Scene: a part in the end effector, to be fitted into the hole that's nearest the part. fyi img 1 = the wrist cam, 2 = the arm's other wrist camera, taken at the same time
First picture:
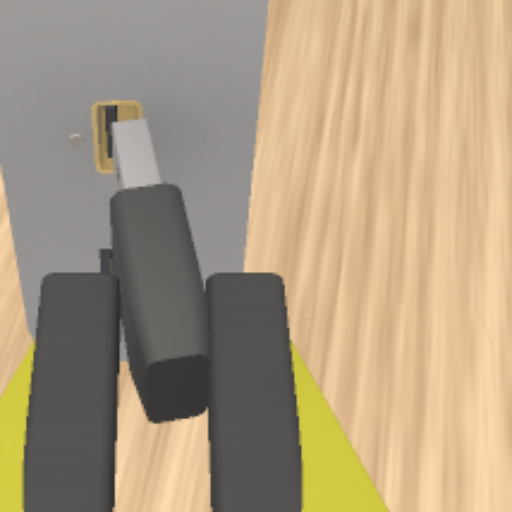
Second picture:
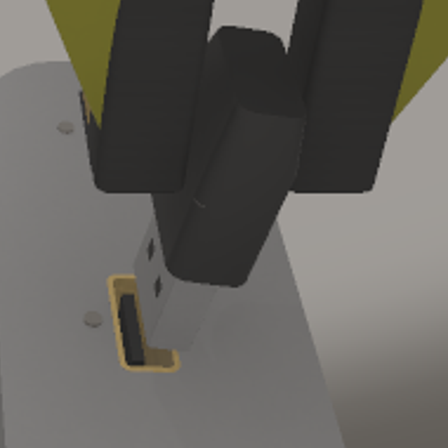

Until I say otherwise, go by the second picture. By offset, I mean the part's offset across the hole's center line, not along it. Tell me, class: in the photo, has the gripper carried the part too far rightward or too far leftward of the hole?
It has carried it too far rightward.
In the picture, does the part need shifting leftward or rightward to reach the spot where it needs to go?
It needs shifting leftward.
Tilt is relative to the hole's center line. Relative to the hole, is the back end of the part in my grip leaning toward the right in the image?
Yes
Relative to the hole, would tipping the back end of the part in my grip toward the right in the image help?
No
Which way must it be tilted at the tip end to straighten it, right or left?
right
